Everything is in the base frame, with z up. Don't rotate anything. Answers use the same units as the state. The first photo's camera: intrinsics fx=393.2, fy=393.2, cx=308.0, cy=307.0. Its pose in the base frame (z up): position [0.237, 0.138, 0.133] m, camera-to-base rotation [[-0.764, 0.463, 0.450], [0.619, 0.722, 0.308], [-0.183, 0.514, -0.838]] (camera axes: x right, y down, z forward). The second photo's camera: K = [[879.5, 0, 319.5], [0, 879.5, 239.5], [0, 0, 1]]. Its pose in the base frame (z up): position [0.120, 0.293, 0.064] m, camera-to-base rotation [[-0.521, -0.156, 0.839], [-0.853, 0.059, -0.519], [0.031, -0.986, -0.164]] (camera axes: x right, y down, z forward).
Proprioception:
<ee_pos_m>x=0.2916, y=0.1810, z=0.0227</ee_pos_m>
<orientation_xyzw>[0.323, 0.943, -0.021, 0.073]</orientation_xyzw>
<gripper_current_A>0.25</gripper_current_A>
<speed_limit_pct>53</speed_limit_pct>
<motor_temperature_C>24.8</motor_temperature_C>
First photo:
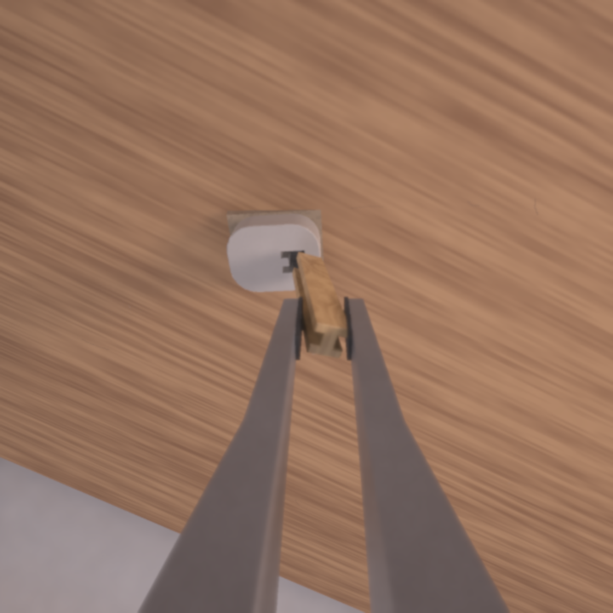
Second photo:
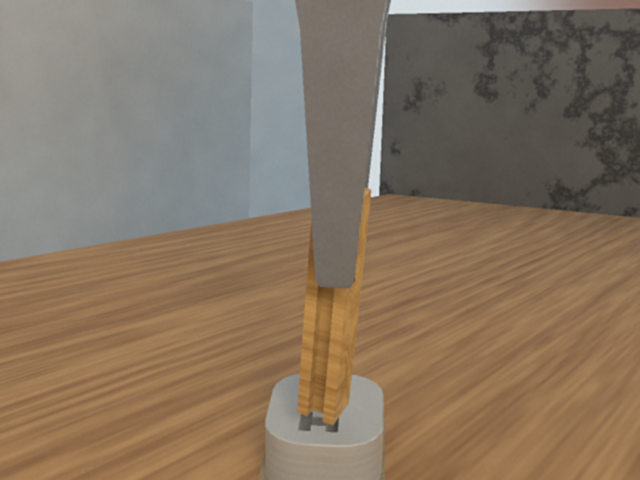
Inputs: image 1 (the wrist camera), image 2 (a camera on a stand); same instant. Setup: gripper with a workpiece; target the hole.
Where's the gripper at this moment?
x=0.2916, y=0.1810, z=0.0227
